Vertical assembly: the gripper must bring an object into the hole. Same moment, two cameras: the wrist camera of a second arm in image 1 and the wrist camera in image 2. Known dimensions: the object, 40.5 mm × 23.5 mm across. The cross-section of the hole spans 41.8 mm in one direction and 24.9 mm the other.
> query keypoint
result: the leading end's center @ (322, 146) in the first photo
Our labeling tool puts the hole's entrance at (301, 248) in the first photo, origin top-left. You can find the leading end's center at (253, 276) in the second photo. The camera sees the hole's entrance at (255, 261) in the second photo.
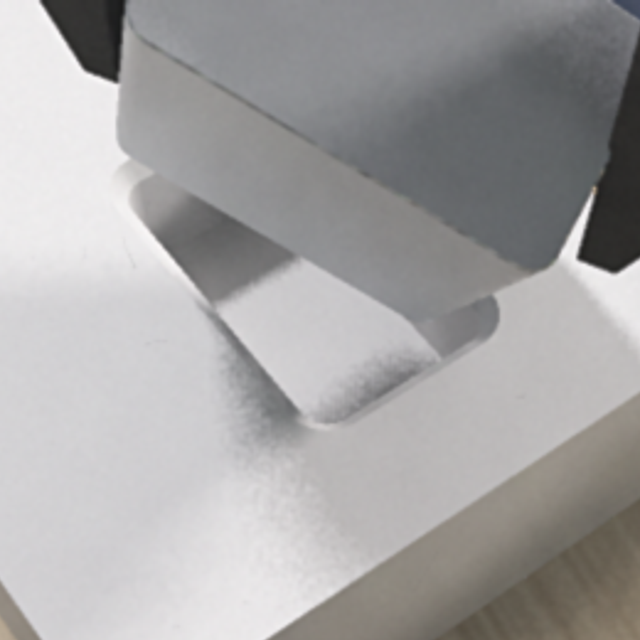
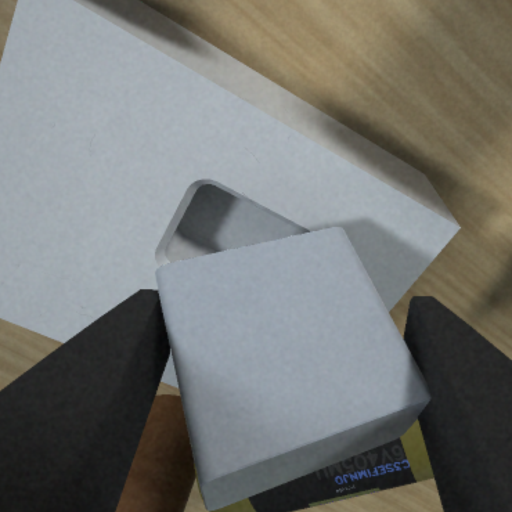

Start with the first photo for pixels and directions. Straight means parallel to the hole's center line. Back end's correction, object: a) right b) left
b
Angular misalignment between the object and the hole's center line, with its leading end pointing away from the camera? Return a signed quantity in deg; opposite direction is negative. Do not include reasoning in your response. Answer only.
+30
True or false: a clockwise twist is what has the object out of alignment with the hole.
False
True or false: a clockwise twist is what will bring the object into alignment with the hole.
True
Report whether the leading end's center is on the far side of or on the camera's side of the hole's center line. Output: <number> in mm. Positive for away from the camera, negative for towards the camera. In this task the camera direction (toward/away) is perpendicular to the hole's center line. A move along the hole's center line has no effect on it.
+3.5
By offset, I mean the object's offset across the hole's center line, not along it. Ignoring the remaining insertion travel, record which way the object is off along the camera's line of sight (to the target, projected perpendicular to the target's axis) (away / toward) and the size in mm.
Away, 3.5 mm
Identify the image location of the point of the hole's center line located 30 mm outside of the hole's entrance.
(299, 48)
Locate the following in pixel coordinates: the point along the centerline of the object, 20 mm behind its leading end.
(357, 97)
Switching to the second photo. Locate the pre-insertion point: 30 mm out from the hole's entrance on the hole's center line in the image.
(243, 342)
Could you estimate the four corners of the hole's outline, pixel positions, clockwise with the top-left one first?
(200, 182), (352, 261), (301, 328), (158, 261)
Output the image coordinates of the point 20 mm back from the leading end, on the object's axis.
(283, 356)
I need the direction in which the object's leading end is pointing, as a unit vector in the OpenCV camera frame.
[-0.35, -0.74, 0.57]
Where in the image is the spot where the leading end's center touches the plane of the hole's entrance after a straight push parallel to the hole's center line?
(258, 247)
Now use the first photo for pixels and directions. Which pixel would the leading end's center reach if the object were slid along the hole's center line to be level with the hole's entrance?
(321, 225)
